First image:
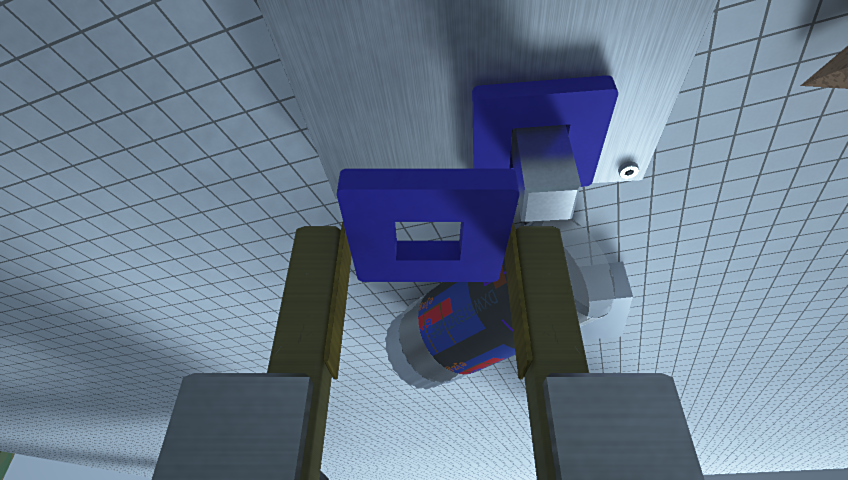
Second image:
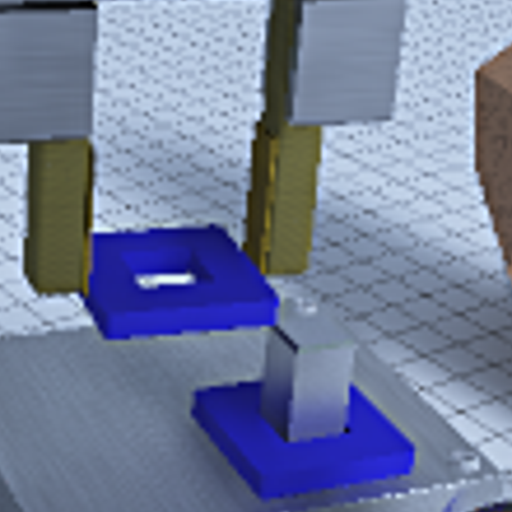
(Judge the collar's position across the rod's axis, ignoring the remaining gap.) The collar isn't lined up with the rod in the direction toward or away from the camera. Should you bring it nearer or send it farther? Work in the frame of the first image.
Farther
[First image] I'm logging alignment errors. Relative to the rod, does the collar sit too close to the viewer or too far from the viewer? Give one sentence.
It sits too close to the viewer.
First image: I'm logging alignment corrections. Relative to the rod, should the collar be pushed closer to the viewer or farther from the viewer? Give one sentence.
It should be pushed farther from the viewer.
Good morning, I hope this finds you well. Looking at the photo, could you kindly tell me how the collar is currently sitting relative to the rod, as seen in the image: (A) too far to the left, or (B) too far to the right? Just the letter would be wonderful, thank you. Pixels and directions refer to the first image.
A
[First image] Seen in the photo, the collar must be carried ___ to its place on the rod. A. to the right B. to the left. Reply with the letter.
A
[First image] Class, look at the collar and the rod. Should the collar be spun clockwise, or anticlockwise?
anticlockwise
